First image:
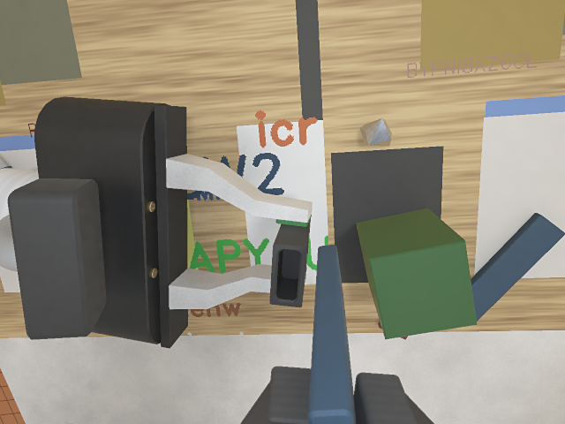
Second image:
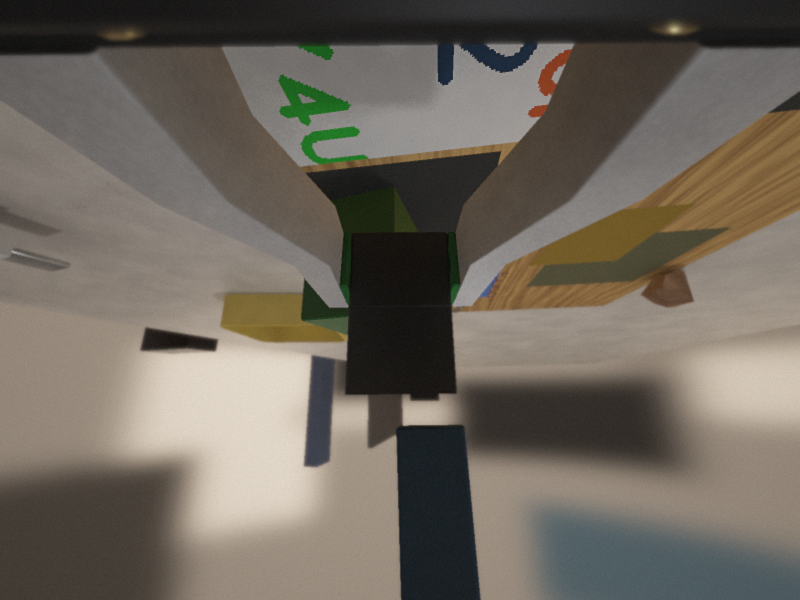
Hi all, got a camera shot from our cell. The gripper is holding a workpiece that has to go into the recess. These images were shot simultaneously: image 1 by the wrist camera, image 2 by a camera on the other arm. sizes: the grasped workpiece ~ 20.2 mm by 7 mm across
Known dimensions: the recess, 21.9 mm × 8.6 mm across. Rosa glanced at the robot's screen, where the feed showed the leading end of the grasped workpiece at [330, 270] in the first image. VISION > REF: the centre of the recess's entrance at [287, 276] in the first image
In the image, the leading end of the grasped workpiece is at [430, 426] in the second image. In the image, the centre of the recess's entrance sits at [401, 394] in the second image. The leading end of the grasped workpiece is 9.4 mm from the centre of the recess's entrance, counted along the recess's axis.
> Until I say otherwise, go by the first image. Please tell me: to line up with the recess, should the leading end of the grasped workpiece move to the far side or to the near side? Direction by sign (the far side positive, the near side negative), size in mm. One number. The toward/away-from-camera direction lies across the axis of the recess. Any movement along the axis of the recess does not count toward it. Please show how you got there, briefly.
The first image: leading end at [330, 270], recess at [287, 276]
The second image: leading end at [430, 426], recess at [401, 394]
Let g be the gap along the axis, d the offset away from the first image's camera, and s the offset to the right in the first image
s ≈ 16.2 mm
In the first image it looks -5.6 mm out along the axis: 0.44 g + 0.89 d - 0.11 s = -5.6
In the second image it looks 9.2 mm out along the axis: 1.0 g - 0.01 s = 9.2
Solving: g = 9.4 mm, d = -8.9 mm
So: +8.9
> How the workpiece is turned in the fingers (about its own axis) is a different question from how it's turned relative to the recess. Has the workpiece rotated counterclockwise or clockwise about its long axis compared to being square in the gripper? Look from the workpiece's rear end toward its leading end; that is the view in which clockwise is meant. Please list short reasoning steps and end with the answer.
Across its leading end, its midline runs from [322, 271] to [338, 269]
Square in the fingers, that would run from [322, 269] to [338, 271]
So it's rolled about 13° counterclockwise
So: counterclockwise
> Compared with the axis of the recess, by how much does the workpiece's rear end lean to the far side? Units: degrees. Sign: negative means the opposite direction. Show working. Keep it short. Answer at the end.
If it were straight, the workpiece would be seen about 24° from end-on
It's seen about 23° from end-on
Its rear end leans 24 - 23 = 1° to the near side, so its leading end points to the far side
So: -1
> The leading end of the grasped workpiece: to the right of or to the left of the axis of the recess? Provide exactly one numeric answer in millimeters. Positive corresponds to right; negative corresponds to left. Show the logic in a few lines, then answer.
Leading end at [330, 270], recess at [287, 276]
Gap along the axis ≈ 9.4 mm
Pushed straight in, it lands at [330, 260]
Its miss has a component of 40.6 px right
Scale that way ≈ 2.5 px/mm
Offset = 40.6 / 2.5 = 16.2 mm
So: +16.2
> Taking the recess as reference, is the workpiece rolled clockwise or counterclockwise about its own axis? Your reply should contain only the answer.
counterclockwise
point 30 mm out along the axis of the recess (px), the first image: [278, 316]
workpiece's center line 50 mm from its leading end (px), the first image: [333, 353]
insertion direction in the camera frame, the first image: [0.10, -0.25, 0.96]
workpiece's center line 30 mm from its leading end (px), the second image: [437, 545]
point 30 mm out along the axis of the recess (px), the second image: [402, 532]
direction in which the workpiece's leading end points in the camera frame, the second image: [-0.03, -0.95, 0.30]
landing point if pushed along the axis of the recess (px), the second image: [429, 393]
